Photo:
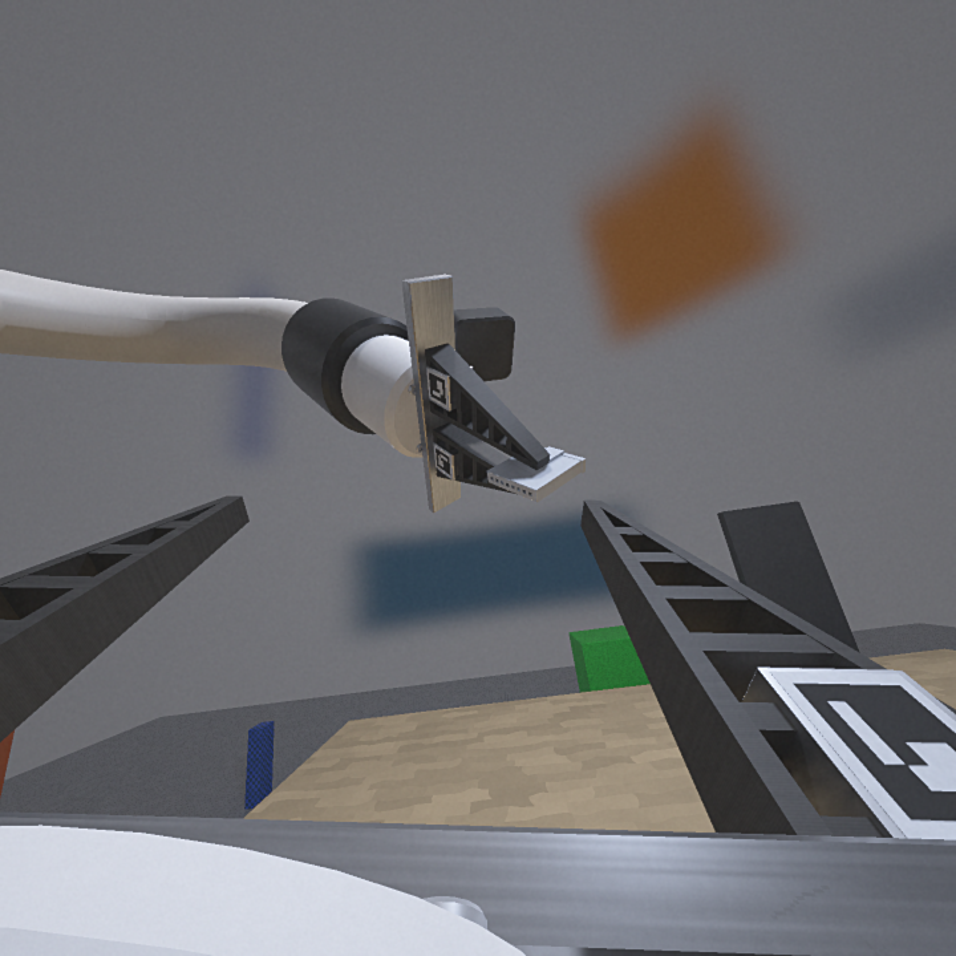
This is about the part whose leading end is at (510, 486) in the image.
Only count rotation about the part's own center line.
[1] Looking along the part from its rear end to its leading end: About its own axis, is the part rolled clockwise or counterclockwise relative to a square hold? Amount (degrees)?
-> clockwise, 13 deg

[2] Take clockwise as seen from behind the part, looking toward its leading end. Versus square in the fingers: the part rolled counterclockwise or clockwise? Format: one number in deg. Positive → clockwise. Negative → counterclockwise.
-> 13

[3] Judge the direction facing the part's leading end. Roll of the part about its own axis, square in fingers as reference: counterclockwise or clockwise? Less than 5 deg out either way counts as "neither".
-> counterclockwise

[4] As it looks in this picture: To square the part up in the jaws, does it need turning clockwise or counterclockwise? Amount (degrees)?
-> clockwise, 13 deg
